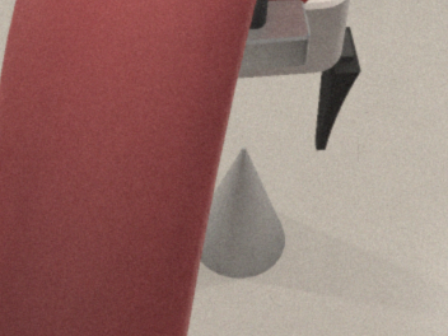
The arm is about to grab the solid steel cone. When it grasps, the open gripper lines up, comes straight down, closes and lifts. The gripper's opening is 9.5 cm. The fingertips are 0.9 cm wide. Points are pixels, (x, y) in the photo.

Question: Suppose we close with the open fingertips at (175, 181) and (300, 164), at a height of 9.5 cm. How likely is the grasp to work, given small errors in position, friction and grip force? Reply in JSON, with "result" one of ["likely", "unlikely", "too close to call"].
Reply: {"result": "too close to call"}
